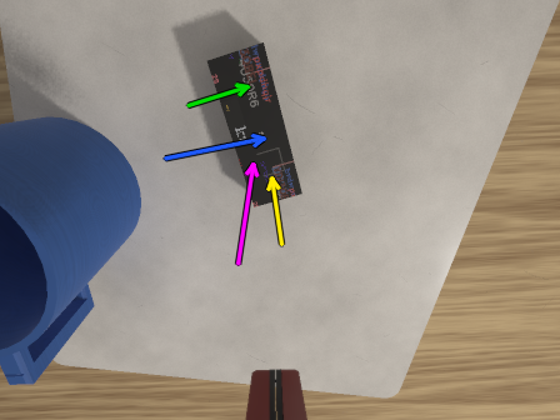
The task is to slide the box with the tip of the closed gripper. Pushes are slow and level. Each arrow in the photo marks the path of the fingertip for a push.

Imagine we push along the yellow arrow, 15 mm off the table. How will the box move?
It slides along with almost no turn.
